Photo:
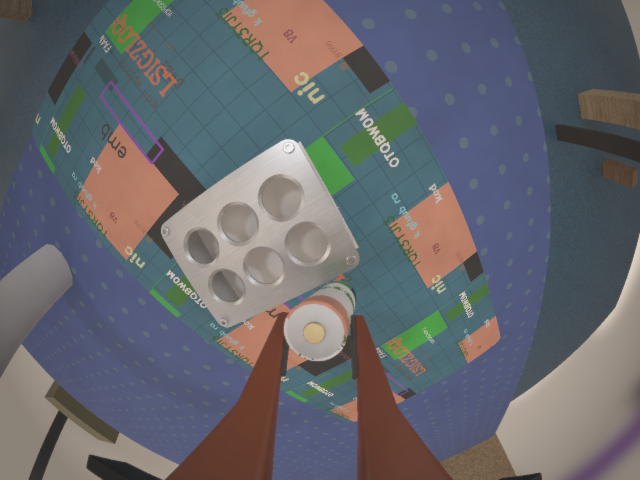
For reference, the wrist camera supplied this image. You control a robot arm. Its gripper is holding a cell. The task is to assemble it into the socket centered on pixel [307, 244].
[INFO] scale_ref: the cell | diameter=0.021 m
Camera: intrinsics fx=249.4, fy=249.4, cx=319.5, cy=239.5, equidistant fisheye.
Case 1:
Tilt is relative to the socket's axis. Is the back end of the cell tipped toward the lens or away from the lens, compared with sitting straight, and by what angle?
Toward the lens, 17°

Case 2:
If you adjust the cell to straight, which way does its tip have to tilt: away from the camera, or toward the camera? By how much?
Toward the camera, 17 degrees

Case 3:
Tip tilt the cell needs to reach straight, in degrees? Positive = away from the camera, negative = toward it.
-17°

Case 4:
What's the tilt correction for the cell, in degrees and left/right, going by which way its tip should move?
10° left

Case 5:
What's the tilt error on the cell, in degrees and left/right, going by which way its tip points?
10° right

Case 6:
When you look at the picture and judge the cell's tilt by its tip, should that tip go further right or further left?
The tip should go further left.

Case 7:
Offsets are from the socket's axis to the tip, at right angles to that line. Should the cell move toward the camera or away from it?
toward

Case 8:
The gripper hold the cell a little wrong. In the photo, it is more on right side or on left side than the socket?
Right side

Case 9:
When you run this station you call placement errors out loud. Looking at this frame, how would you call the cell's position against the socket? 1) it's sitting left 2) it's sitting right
2
